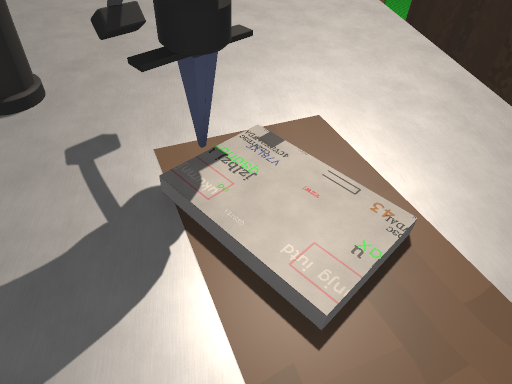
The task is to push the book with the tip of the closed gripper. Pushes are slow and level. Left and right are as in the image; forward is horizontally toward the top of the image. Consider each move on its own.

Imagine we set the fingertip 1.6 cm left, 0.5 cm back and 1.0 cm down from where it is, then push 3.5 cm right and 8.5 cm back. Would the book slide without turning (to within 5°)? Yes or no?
No

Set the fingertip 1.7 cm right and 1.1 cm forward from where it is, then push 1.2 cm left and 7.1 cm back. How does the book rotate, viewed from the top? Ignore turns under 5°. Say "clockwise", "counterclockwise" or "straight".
counterclockwise

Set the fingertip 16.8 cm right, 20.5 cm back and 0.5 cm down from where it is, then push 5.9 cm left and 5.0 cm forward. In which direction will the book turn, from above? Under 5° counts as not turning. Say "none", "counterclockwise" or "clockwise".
clockwise
